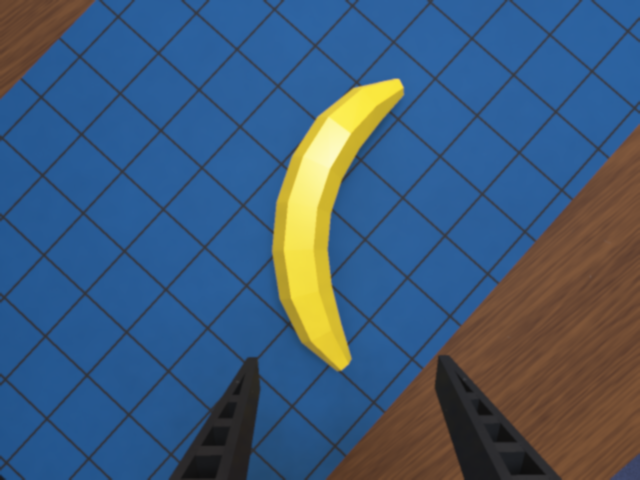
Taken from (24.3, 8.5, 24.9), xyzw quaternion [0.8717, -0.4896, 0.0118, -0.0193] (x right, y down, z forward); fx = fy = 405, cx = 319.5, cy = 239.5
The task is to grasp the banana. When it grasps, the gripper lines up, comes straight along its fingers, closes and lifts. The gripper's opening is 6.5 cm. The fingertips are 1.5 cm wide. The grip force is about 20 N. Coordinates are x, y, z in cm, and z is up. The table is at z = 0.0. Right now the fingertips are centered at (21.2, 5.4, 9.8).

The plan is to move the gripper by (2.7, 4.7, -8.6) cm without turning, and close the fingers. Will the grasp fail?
No
